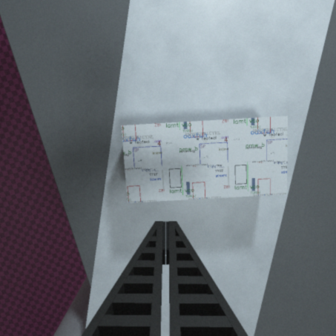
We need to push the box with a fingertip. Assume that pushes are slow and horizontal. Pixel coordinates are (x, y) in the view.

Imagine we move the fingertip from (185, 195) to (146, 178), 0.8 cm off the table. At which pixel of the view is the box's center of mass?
(201, 157)

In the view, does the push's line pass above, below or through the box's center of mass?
Below it

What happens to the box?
It slides, and turns clockwise by about 10° (seen from above).
